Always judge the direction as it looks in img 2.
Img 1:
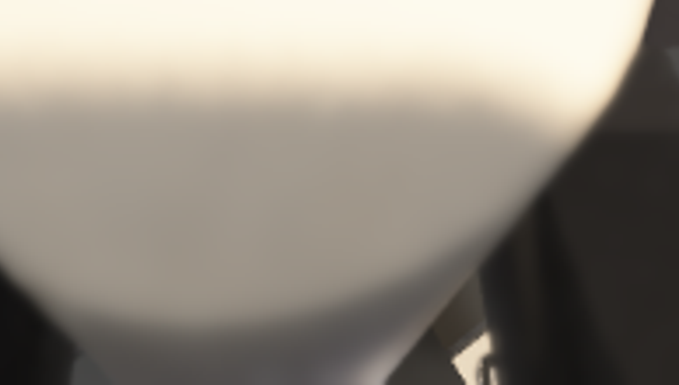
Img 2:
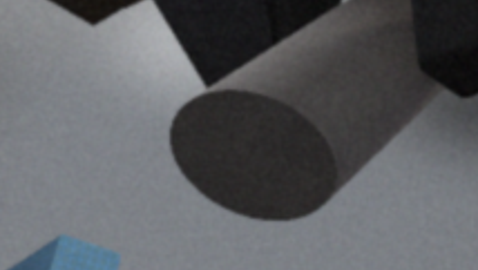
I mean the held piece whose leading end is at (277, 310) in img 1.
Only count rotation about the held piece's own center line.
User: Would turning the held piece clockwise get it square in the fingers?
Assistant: no

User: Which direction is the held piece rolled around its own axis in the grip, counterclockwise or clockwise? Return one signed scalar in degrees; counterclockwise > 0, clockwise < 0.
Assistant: -31
